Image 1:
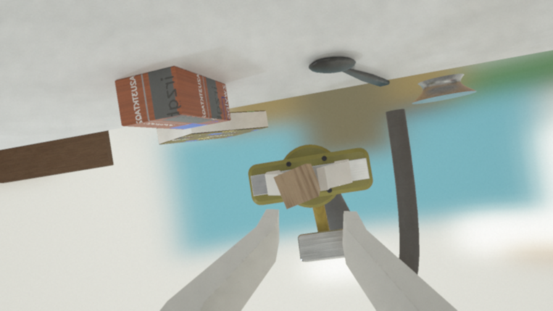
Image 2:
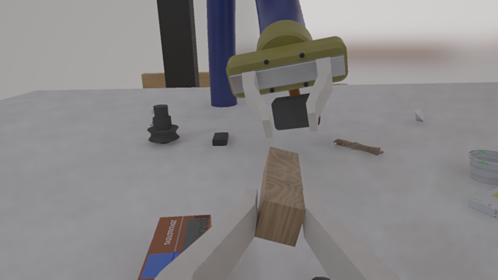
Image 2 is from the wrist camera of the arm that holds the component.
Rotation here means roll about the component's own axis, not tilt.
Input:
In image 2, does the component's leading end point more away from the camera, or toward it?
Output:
away
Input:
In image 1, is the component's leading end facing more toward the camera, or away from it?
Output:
toward
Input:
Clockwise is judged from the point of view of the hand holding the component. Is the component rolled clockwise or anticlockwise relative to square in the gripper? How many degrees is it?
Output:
14° clockwise
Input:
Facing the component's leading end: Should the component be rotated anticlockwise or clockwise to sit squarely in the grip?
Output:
clockwise
